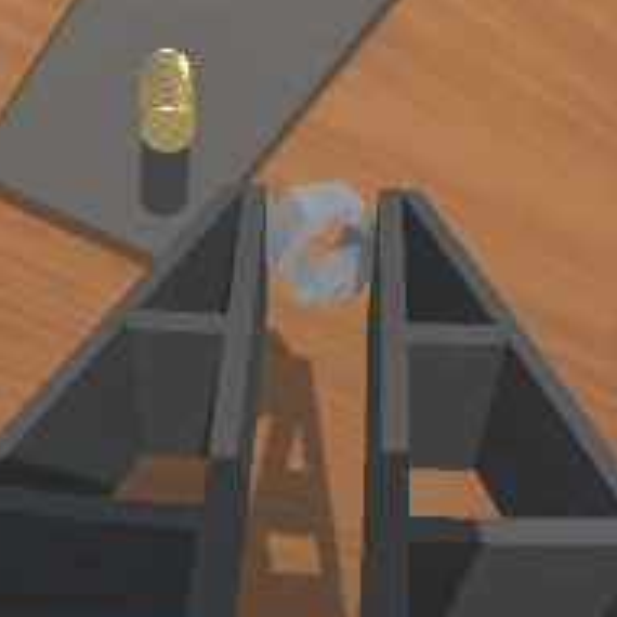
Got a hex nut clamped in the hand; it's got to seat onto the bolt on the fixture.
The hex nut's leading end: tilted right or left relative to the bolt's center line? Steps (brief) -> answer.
Leading end at (311, 227)
10 mm back along its center line: (356, 288)
If it were straight, that would be at (324, 302)
The difference has a component of 33.1 px right
At about 11.78 px/mm, that's 33.1 / 11.78 = 2.8 mm
Its rear end leans asin(2.8 / 10) = 16° that way, so its leading end points left
Answer: left

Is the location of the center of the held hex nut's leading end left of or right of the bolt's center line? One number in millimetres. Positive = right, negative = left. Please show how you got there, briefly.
Leading end at (311, 227), bolt at (167, 130)
Gap along the axis ≈ 17.4 mm
Pushed straight on, it lands at (292, 121)
Its miss has a component of 124.7 px right
Scale that way ≈ 9.59 px/mm
Offset = 124.7 / 9.59 = 13.0 mm
Answer: +13.0

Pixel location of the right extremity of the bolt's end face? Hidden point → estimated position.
(195, 128)

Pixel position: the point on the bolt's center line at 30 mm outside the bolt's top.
(170, 336)

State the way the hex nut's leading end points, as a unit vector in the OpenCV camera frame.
[-0.28, -0.45, 0.84]

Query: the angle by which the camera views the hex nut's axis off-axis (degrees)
40

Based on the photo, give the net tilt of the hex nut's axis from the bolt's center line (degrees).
17
